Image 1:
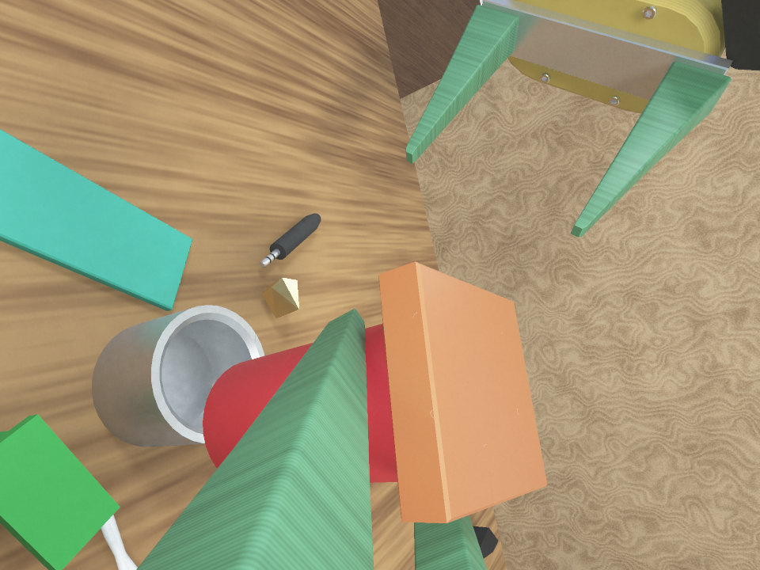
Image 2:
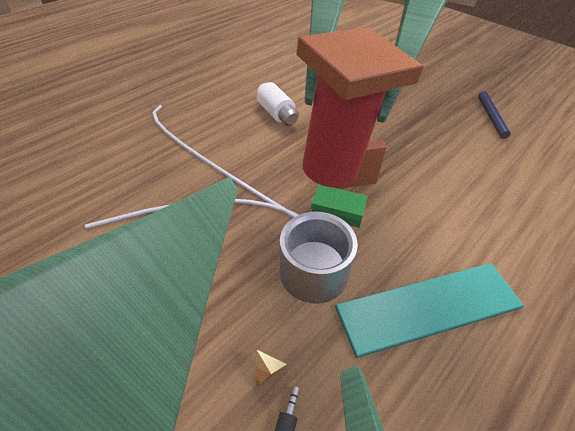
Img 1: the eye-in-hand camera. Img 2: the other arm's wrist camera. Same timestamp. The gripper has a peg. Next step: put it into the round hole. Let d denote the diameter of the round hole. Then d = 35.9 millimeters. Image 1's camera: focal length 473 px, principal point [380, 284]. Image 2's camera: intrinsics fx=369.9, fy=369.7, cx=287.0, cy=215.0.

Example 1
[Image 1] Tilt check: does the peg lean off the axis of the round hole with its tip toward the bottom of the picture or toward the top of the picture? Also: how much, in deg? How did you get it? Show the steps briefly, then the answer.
Tip at [252, 421]
50 mm back along its center line: [411, 396]
If it were straight, that would be at [422, 406]
The difference has a component of 12.2 px toward the top of the picture
At about 5.17 px/mm, that's 12.2 / 5.17 = 2.4 mm
Its tail end leans asin(2.4 / 50) = 3° that way, so its tip points toward the bottom of the picture
Answer: down, 3°
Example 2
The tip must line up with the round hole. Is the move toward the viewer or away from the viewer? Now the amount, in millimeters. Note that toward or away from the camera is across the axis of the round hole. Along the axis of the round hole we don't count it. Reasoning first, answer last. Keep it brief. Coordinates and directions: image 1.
Image 1: tip at [252, 421], round hole at [215, 371]
Image 2: tip at [329, 170], round hole at [318, 240]
Let g be the gap along the axis, d the offset away from image 1's camera, and s the offset downward in image 1
s ≈ 15.3 mm
In image 1 it looks 7.2 mm out along the axis: 0.61 g + 0.79 d - 0.06 s = 7.2
In image 2 it looks 39.1 mm out along the axis: 0.61 g - 0.57 d + 0.55 s = 39.1
Solving: g = 34.8 mm, d = -16.6 mm
Answer: away, 16.6 mm
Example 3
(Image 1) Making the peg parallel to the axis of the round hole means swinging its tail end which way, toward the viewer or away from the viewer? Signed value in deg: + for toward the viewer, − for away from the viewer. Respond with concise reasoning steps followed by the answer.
If it were straight, the peg would be seen about 41° from end-on
It's seen about 37° from end-on
Its tail end leans 41 - 37 = 4° toward the viewer, so its tip points away from the viewer
Answer: -4
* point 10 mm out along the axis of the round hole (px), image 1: [235, 368]
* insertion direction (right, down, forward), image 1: [-0.83, 0.21, 0.52]
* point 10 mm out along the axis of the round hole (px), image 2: [320, 229]
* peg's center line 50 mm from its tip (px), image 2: [350, 87]
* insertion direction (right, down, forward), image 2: [-0.02, 0.65, 0.76]
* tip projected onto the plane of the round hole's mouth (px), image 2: [323, 212]
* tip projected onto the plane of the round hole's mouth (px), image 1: [171, 428]
